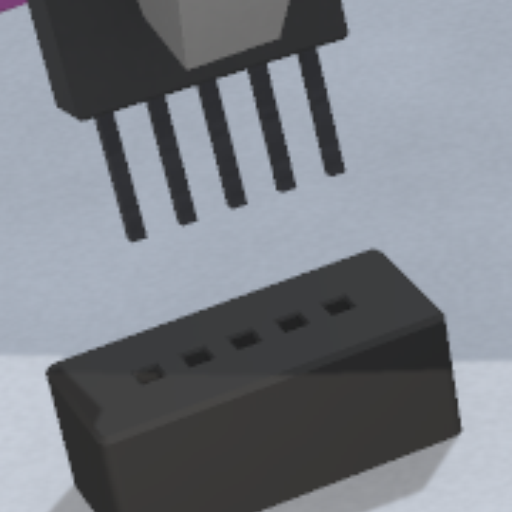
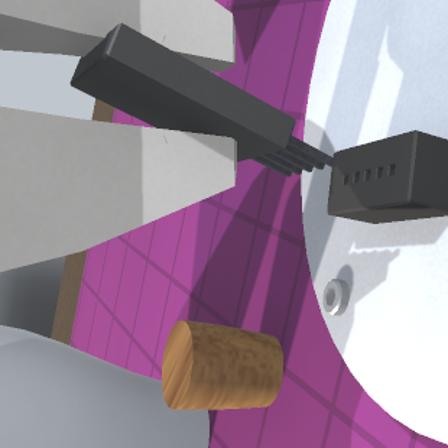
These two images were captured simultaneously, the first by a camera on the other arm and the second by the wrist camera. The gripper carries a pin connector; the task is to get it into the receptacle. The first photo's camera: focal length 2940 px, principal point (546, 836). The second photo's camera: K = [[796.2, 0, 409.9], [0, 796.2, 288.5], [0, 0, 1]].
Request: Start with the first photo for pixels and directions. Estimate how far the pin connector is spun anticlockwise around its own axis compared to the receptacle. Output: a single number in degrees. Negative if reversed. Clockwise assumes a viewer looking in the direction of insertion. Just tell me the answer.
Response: 0
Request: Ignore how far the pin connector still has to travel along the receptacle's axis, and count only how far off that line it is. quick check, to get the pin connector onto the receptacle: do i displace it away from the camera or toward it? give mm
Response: away from the camera, 1.0 mm
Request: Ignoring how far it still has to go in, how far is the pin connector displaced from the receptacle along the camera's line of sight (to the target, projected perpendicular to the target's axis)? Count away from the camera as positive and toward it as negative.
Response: -1.0 mm
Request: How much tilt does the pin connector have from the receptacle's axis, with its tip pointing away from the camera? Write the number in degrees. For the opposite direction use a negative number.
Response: -13
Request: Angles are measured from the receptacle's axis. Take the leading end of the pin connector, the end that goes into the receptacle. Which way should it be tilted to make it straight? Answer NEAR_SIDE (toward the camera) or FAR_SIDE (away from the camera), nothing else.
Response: FAR_SIDE
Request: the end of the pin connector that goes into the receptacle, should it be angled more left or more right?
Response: left
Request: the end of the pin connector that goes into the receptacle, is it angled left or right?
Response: right
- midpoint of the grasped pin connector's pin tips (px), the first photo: (237, 205)
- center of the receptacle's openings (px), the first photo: (244, 339)
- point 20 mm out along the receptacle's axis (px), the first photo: (188, 68)
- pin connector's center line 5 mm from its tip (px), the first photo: (218, 130)
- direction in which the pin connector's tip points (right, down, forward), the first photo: [0.19, 0.85, 0.49]
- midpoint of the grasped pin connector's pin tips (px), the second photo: (311, 169)
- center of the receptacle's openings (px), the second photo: (367, 175)
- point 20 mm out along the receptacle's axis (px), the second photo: (252, 147)
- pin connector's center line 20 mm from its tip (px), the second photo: (192, 107)
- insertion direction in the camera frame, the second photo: [0.81, 0.12, 0.57]
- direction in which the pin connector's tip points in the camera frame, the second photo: [0.76, 0.34, 0.55]
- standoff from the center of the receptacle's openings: 10.5 mm
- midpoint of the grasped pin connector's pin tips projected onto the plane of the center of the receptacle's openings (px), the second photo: (369, 182)
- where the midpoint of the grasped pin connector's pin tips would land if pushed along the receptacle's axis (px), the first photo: (265, 343)
